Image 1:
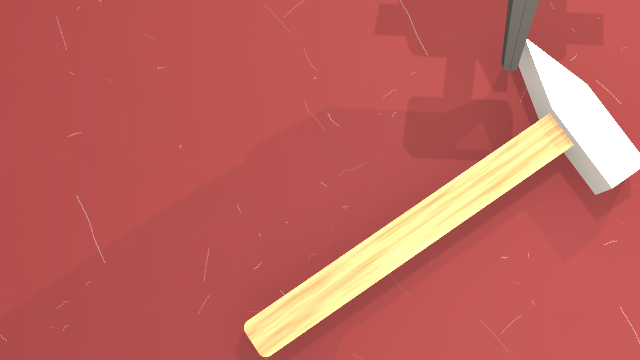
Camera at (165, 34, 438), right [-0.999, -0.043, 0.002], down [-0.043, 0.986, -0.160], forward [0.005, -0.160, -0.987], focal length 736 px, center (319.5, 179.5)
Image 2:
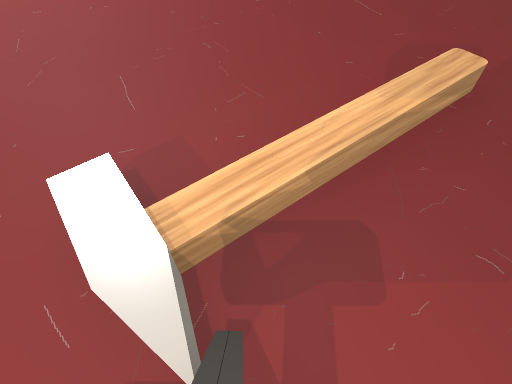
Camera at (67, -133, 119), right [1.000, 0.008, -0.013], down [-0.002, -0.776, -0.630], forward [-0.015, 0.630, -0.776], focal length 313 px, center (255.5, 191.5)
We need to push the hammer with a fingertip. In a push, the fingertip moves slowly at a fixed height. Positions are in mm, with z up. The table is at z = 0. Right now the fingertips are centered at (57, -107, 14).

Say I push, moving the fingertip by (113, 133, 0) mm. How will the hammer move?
It slides along with almost no turn.

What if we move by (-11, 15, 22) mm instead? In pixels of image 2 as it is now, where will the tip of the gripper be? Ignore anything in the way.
(188, 263)
